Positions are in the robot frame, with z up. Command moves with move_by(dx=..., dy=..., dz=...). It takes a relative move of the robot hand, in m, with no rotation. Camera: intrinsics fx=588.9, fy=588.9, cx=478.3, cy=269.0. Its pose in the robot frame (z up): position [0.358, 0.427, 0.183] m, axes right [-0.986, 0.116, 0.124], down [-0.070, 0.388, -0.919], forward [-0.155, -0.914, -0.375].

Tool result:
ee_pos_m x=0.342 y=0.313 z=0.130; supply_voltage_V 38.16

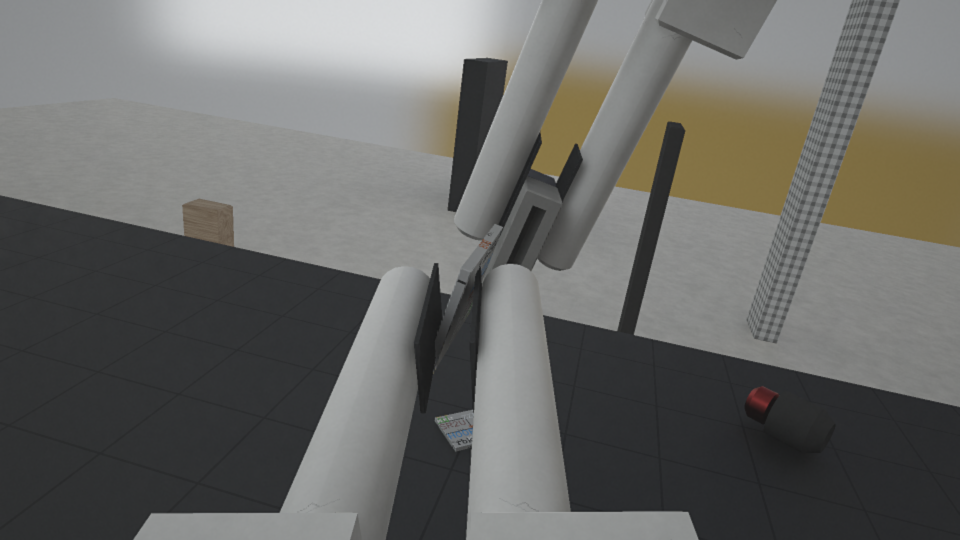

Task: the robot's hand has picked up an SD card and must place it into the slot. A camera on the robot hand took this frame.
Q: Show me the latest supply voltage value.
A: 38.16 V
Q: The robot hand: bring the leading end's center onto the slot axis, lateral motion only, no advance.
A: move_by(dx=-0.009, dy=0.001, dz=0.001)
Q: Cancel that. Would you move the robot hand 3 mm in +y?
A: move_by(dx=0.000, dy=0.003, dz=0.000)
